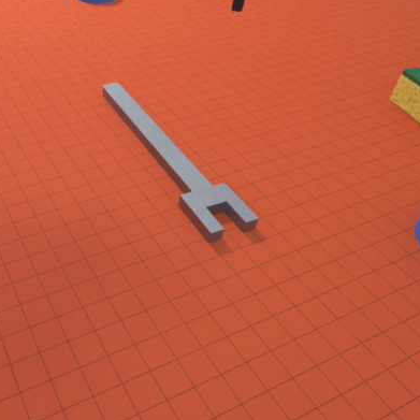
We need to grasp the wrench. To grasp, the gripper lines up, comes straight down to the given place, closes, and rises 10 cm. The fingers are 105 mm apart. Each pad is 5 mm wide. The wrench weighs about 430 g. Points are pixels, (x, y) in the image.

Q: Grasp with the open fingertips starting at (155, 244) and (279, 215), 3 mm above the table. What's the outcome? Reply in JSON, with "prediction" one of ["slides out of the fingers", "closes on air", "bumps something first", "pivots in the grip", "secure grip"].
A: {"prediction": "pivots in the grip"}
